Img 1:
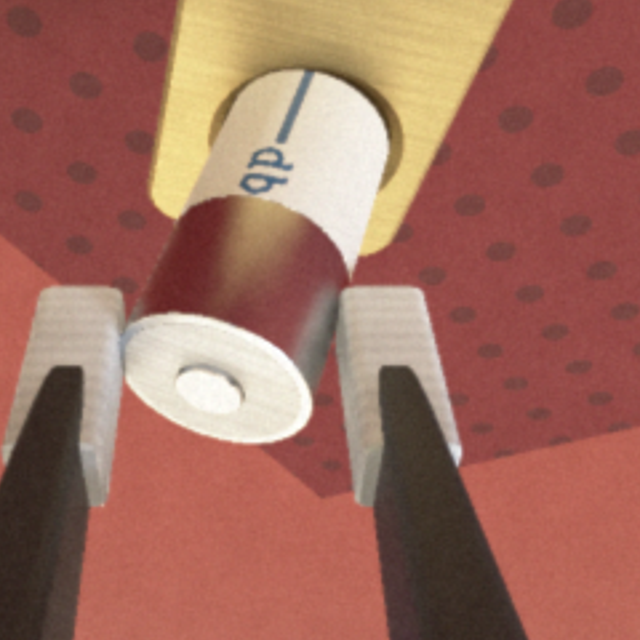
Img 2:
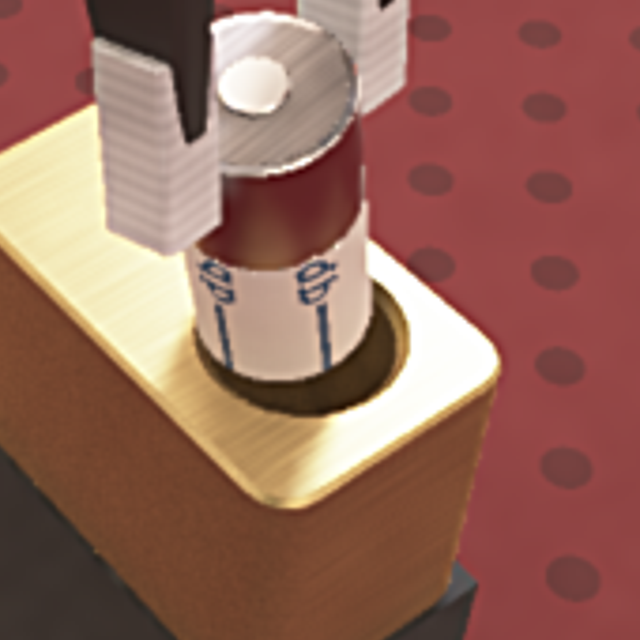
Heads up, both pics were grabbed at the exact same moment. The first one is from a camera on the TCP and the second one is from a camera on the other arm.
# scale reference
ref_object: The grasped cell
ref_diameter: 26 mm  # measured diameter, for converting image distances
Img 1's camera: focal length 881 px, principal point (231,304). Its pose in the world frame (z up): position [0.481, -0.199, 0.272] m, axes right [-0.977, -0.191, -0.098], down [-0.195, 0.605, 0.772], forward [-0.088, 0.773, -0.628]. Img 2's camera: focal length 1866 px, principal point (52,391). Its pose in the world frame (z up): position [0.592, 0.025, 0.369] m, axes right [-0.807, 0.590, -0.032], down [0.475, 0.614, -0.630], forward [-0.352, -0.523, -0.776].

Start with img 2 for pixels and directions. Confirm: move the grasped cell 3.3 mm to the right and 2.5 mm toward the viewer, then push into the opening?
No. Tilt the grasped cell's rear end 7° to the right and 9° away from the viewer, pivoting on its tip. Then make that move, and slide it straight in.
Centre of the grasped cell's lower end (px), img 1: (307,138)
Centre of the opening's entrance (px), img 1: (304,147)
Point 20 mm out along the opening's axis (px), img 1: (298,234)
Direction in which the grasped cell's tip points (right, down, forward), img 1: [0.30, -0.74, 0.61]
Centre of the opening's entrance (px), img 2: (302,332)
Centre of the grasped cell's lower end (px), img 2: (282,306)
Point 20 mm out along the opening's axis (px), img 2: (312,239)
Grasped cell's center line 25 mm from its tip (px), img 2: (269,207)
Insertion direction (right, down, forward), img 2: [0.03, 0.63, 0.78]
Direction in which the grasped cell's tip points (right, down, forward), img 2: [0.17, 0.50, 0.85]
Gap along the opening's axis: 2.5 mm
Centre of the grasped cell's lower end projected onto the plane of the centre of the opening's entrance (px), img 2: (281,318)
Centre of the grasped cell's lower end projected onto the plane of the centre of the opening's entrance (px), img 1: (308,128)
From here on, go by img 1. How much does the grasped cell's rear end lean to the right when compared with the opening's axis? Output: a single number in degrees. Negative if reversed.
-12
